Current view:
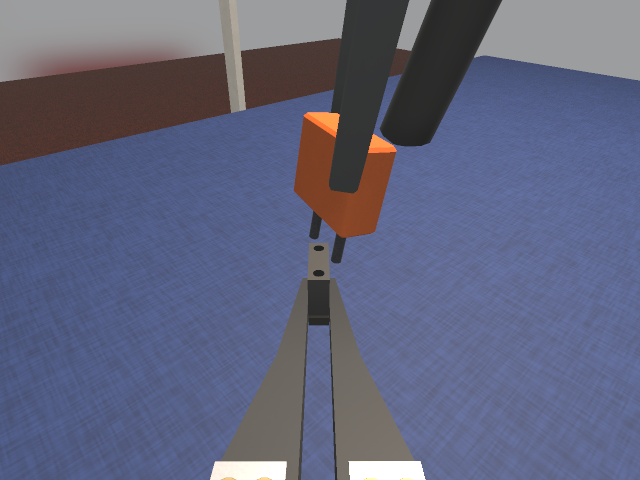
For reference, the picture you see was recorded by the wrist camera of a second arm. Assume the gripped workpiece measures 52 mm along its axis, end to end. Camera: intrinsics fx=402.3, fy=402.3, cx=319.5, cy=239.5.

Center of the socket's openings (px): (318, 260)
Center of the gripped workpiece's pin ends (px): (324, 248)
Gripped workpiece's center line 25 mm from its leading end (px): (334, 195)
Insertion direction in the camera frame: [0.00, 0.85, 0.52]
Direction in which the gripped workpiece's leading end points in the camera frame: [-0.16, 0.84, 0.52]
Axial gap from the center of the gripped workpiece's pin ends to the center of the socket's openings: 6 mm
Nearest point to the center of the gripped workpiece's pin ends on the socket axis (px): (318, 248)
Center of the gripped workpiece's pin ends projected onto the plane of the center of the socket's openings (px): (324, 260)

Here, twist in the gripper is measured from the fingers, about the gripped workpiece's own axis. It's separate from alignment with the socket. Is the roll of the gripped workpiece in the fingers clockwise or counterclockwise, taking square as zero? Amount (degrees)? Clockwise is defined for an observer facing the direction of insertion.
Counterclockwise, 29 deg

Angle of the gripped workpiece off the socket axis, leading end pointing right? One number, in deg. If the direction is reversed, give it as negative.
-9

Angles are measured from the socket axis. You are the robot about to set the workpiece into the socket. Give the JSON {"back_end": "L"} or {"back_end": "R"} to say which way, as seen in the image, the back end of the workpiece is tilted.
{"back_end": "R"}

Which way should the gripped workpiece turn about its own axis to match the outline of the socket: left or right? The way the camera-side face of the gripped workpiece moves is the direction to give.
Left

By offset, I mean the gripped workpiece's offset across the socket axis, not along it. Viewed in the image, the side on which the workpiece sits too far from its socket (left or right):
Right

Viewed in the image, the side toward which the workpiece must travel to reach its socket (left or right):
Left

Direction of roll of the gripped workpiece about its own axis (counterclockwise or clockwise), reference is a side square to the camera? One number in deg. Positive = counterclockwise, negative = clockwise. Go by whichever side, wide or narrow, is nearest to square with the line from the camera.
36
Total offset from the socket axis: 2 mm
